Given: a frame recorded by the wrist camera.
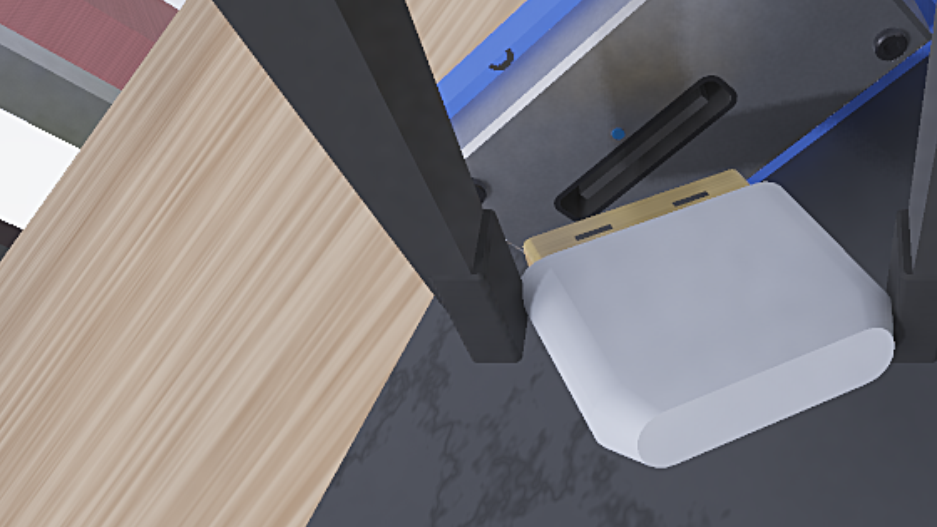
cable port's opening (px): [643, 152]
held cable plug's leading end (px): [635, 218]
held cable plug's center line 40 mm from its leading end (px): [755, 375]
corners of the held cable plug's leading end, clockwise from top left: [520, 240], [737, 166], [741, 197], [530, 272]
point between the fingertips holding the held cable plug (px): [706, 331]
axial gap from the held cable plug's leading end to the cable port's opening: 19.3 mm
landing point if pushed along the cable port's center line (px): [619, 133]
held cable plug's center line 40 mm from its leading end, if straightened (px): [679, 440]
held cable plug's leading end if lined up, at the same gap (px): [661, 236]
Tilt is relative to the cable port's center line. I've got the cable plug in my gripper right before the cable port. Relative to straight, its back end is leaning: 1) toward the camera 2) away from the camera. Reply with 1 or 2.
1
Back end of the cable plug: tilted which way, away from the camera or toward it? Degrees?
Toward the camera, 10°
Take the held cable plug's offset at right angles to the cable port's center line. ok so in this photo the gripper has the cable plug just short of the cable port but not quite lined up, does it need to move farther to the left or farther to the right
farther to the right
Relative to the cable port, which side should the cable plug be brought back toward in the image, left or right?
Right
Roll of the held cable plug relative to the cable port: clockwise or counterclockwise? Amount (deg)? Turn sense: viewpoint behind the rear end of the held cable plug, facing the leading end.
clockwise, 36°
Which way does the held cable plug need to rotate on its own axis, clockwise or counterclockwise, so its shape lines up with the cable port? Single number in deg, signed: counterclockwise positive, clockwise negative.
36
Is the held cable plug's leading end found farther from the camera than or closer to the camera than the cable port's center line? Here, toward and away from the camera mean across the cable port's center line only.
closer
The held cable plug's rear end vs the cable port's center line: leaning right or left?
right
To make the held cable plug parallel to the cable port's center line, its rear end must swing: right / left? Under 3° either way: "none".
left
